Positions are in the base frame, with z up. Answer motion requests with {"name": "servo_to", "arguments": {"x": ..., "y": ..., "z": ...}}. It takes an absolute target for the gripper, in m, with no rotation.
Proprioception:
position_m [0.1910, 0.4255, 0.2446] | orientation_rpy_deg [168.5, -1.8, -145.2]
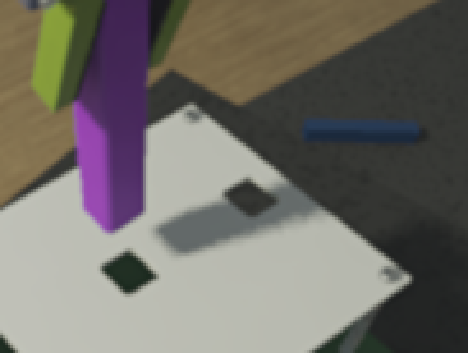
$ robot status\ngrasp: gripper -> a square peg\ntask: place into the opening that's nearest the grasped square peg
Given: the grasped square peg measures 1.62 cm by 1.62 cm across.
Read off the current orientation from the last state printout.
[168.5, -1.8, -145.2]
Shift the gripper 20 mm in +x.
{"name": "servo_to", "arguments": {"x": 0.2110, "y": 0.4255, "z": 0.2446}}
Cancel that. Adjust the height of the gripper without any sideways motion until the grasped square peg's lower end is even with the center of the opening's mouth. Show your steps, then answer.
Now at [0.1910, 0.4255, 0.2446]
Move by [0.0000, 0.0000, -0.0265]
x: 0.1910 + 0.0000 = 0.1910
y: 0.4255 + 0.0000 = 0.4255
z: 0.2446 - 0.0265 = 0.2181
Final answer: {"name": "servo_to", "arguments": {"x": 0.1910, "y": 0.4255, "z": 0.2181}}
